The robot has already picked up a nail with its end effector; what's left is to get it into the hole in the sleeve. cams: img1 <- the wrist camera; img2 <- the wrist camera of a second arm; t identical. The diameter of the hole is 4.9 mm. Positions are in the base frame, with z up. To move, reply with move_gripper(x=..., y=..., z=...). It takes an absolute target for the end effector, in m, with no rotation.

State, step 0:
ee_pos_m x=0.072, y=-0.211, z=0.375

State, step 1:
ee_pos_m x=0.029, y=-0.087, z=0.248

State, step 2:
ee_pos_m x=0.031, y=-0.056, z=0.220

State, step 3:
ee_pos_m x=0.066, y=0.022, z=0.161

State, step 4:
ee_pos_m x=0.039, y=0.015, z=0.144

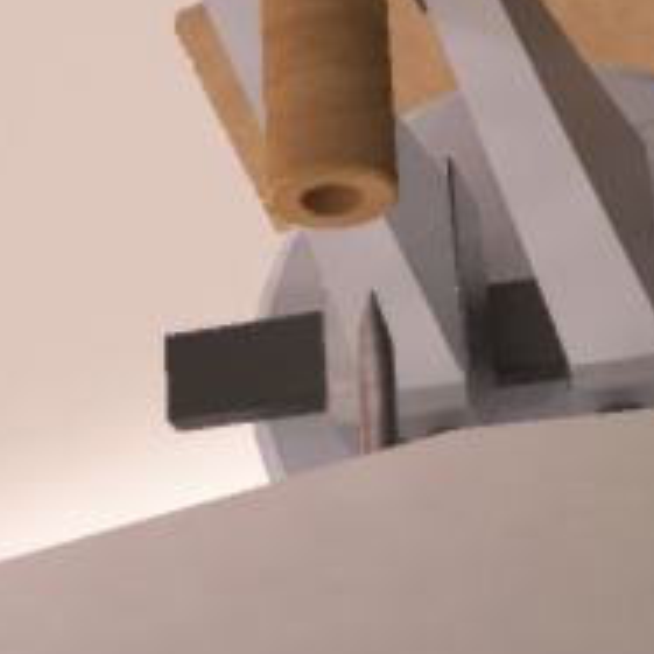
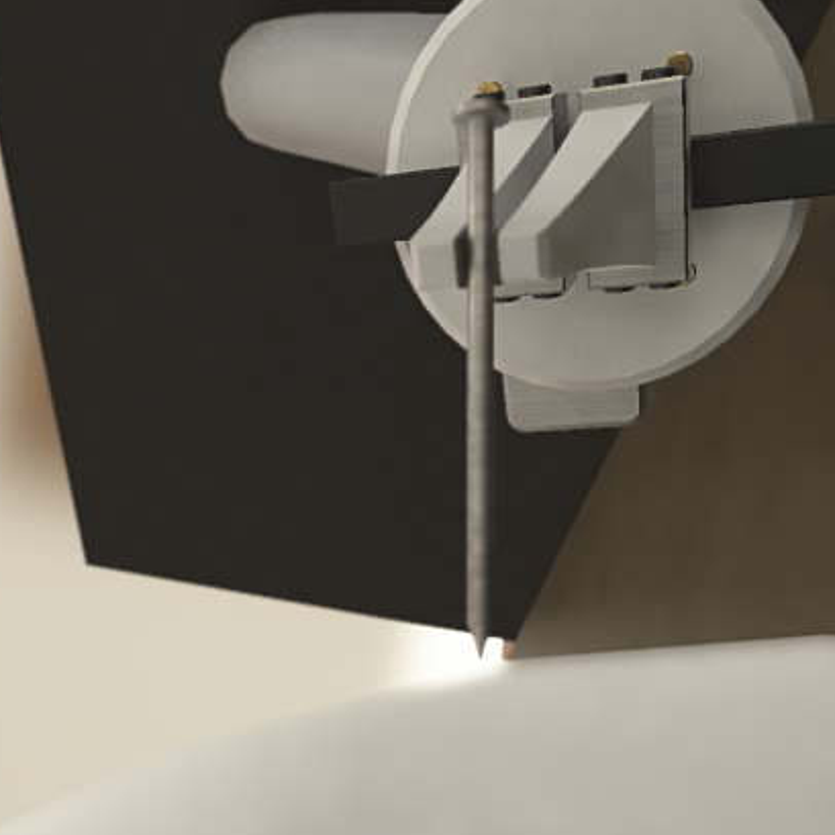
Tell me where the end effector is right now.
x=0.039, y=0.015, z=0.144
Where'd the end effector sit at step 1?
x=0.029, y=-0.087, z=0.248
